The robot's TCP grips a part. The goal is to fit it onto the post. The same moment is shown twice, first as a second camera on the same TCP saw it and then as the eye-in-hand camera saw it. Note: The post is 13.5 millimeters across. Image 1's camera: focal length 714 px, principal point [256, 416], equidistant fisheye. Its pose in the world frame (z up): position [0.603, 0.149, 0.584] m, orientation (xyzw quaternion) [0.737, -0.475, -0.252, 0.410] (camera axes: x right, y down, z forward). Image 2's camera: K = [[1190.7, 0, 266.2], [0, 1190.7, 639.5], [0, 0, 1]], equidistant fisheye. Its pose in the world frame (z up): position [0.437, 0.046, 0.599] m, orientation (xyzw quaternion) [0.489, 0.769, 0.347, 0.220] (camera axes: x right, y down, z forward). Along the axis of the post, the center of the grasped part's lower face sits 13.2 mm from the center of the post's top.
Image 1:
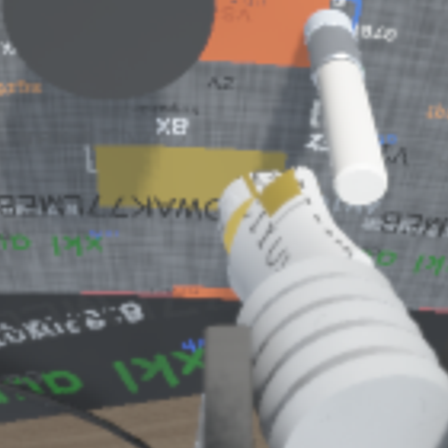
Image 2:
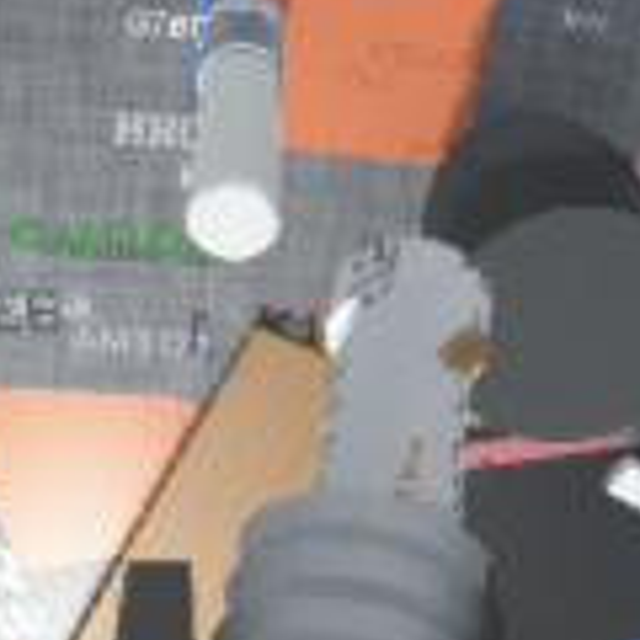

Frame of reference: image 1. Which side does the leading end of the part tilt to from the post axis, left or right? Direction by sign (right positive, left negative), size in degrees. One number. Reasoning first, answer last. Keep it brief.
Leading end at [261, 211]
50 mm back along its center line: [325, 344]
If it were straight, that would be at [267, 393]
The difference has a component of 64.0 px right
At about 5.63 px/mm, that's 64.0 / 5.63 = 11.4 mm
Its tail end leans asin(11.4 / 50) = 13° that way, so its leading end points left
Final answer: -13

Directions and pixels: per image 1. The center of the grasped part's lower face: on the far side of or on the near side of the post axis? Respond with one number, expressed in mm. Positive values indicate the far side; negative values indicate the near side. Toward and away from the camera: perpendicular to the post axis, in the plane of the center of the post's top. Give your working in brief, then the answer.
Image 1: leading end at [261, 211], post at [361, 187]
Image 2: leading end at [414, 291], post at [233, 221]
Let g be the gap along the axis, d the offset away from image 1's camera, and s the offset to the right in image 1
s ≈ -24.1 mm
In image 1 it looks 1.2 mm out along the axis: 0.64 g + 0.76 d + 0.08 s = 1.2
In image 2 it looks 8.3 mm out along the axis: 0.48 g - 0.86 d + 0.17 s = 8.3
Solving: g = 13.2 mm, d = -7.0 mm
Final answer: -7.0

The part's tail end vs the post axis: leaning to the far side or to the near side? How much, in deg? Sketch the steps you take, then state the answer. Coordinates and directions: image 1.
If it were straight, the part would be seen about 41° from end-on
It's seen about 30° from end-on
Its tail end leans 41 - 30 = 11° to the near side, so its leading end points to the far side
Final answer: Near side, 11°
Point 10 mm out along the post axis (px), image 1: [366, 214]
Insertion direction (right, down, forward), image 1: [-0.02, -0.84, 0.54]
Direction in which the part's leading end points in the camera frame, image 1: [-0.21, -0.68, 0.70]
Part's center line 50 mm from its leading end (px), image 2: [358, 603]
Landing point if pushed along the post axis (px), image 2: [405, 244]
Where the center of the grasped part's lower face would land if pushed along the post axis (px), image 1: [259, 175]

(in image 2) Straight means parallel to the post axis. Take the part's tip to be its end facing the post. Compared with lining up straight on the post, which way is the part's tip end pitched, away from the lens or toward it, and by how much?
Toward the lens, 12°
